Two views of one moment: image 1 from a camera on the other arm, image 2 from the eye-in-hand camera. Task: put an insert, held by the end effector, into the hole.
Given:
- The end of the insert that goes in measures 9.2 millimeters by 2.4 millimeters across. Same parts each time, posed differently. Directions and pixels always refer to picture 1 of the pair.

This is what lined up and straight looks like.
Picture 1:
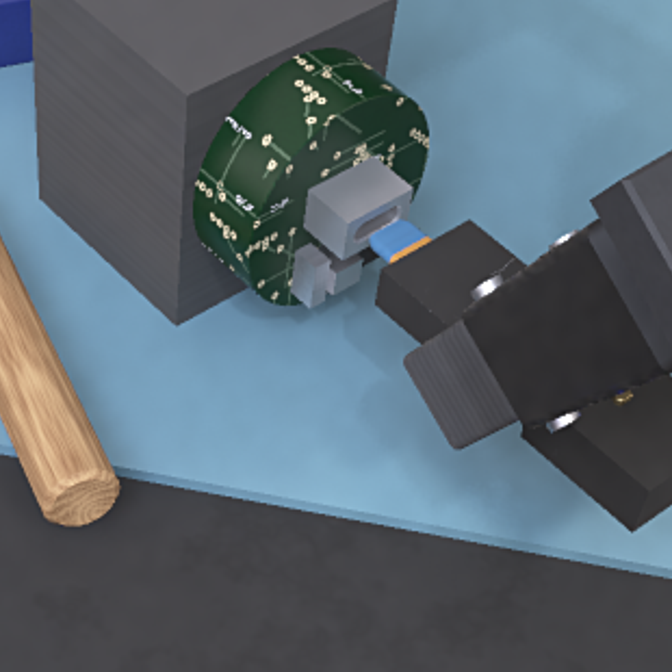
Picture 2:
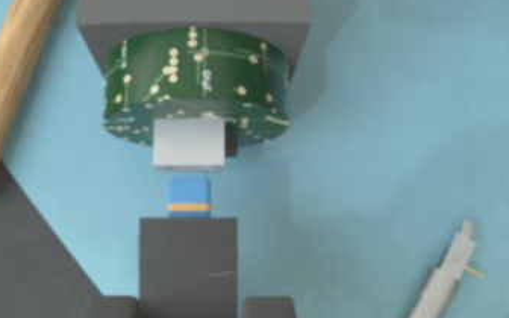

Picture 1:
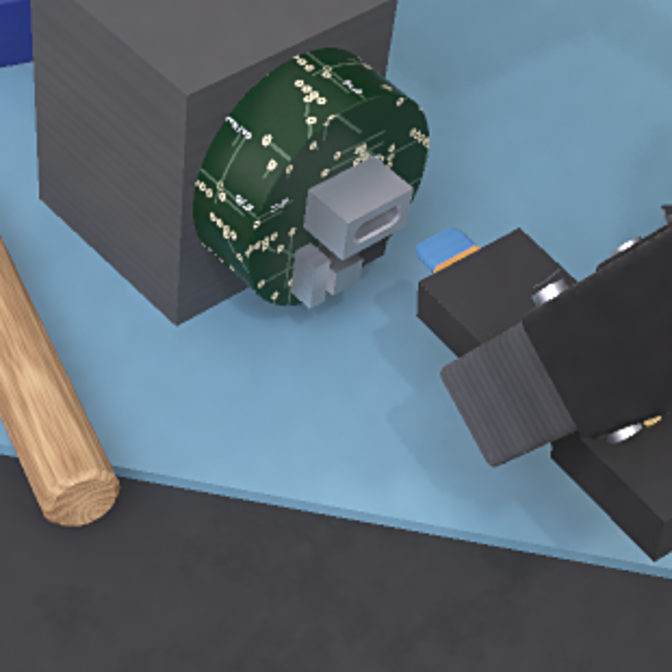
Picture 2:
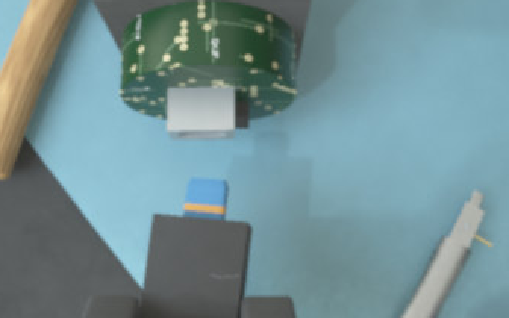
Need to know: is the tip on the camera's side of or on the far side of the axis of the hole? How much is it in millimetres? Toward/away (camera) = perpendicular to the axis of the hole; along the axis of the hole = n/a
Camera's side, 1.7 mm
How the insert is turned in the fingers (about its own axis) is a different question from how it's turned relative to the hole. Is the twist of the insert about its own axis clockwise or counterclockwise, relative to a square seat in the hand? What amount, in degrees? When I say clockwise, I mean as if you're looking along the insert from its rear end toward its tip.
Counterclockwise, 10°
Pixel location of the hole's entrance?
(377, 224)

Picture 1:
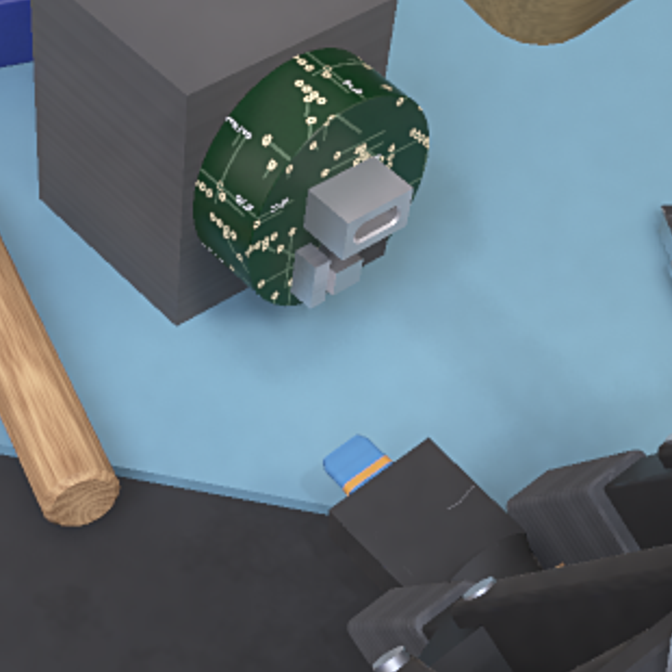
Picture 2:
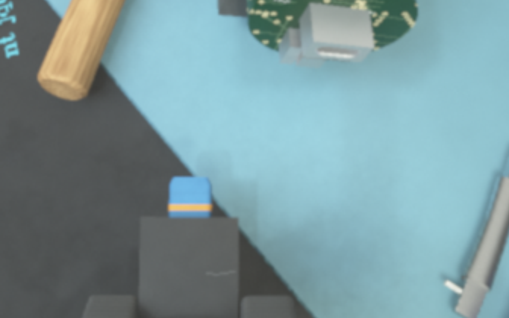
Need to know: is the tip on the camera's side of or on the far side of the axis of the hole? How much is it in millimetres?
Camera's side, 14.8 mm
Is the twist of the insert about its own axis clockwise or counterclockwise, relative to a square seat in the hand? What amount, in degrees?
0°
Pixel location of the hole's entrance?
(377, 224)

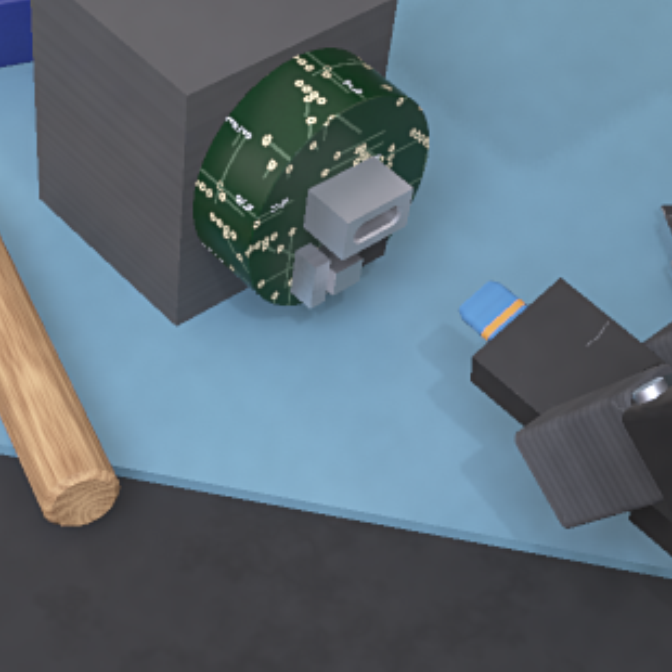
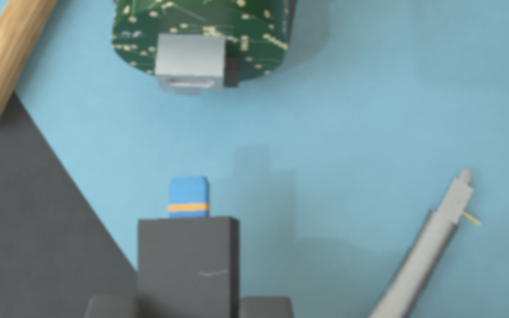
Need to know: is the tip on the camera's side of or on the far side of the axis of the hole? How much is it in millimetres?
Far side, 0.8 mm
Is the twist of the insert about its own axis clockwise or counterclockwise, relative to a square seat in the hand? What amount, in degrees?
Counterclockwise, 17°
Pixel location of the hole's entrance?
(377, 224)

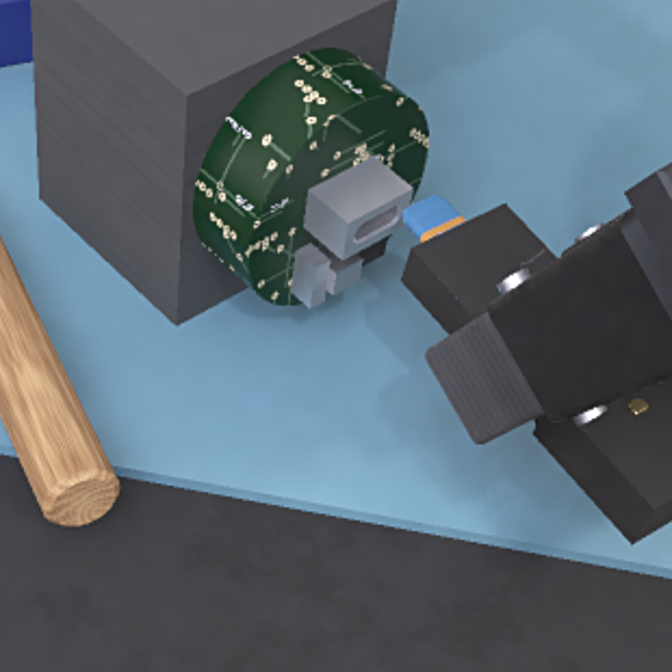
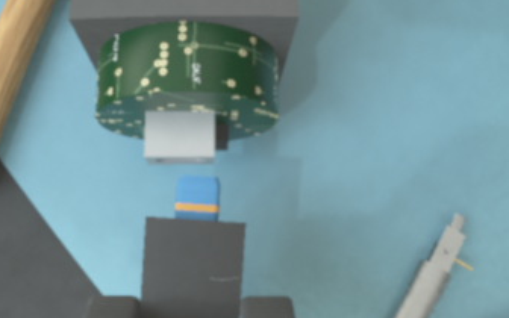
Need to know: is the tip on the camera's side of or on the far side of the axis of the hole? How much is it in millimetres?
Camera's side, 0.9 mm
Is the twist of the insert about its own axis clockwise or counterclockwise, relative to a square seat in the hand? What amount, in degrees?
0°
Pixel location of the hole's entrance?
(377, 224)
